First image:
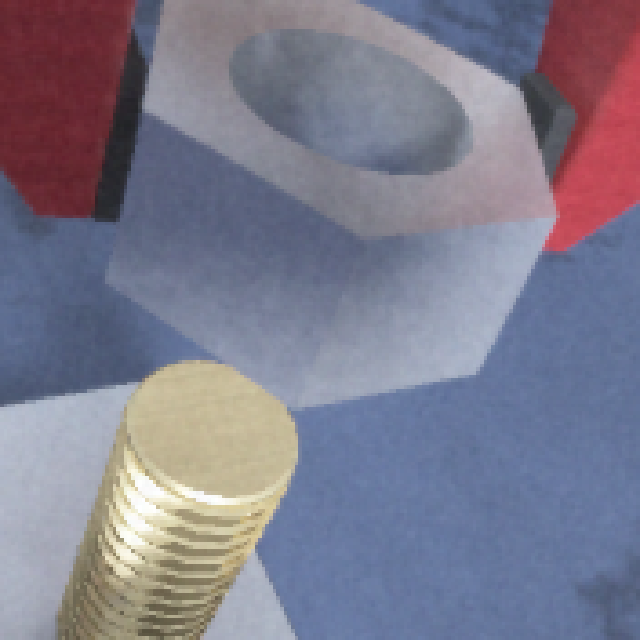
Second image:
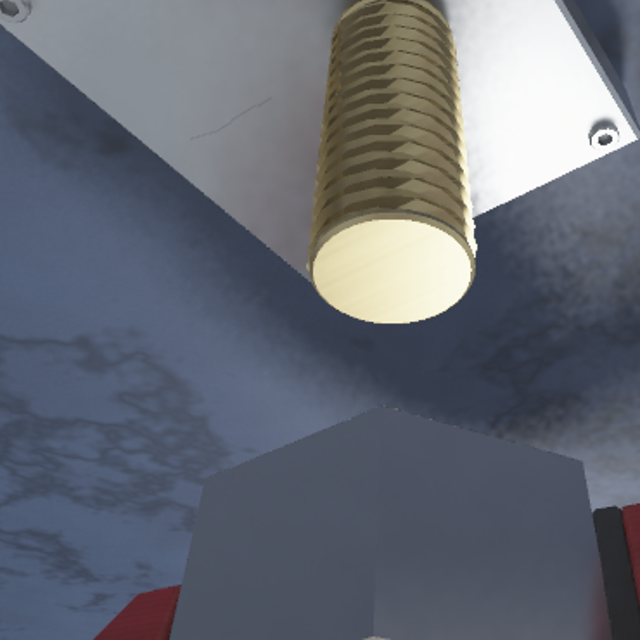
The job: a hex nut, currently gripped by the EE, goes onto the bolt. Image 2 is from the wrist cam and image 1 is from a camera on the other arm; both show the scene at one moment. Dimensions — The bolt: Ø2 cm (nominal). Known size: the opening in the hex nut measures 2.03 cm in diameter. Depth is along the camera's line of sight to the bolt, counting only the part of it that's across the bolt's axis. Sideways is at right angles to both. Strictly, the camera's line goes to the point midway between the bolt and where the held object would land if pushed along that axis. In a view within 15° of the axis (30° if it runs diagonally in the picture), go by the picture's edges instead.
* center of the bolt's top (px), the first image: (215, 426)
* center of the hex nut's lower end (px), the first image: (297, 259)
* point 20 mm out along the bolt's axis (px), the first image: (268, 295)
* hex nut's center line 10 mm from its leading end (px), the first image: (329, 166)
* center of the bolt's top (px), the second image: (392, 275)
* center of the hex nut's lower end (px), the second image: (401, 520)
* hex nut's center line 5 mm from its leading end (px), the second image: (401, 574)
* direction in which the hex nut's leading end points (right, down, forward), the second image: [-0.02, -0.67, 0.74]
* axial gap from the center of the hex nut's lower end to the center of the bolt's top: 28 mm
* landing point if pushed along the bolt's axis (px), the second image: (400, 291)
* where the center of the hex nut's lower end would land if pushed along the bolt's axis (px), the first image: (218, 449)

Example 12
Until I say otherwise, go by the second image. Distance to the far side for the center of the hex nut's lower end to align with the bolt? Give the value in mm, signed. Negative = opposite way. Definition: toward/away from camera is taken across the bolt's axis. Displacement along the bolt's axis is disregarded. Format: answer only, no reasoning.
-3

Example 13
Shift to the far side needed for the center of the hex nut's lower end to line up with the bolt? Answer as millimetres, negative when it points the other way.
-3

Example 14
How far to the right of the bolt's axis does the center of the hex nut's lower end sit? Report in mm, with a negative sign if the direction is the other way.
+1

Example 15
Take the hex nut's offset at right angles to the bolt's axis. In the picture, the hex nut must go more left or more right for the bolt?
More left

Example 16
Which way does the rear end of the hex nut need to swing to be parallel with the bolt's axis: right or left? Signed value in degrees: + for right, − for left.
+1

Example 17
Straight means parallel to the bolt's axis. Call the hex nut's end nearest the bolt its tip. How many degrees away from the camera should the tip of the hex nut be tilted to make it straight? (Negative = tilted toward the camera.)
-3°

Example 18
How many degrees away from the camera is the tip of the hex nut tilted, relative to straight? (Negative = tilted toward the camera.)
3°
